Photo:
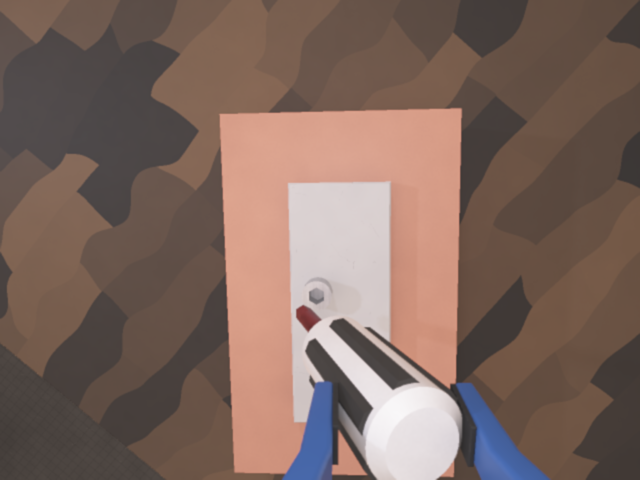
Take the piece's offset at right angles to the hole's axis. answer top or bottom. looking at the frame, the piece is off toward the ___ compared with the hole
bottom
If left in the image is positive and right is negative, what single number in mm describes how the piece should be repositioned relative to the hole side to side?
-4.8 mm
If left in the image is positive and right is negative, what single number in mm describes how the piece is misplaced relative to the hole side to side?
+4.8 mm
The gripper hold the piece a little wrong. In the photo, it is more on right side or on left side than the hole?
Left side
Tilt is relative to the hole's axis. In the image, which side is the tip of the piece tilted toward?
Left
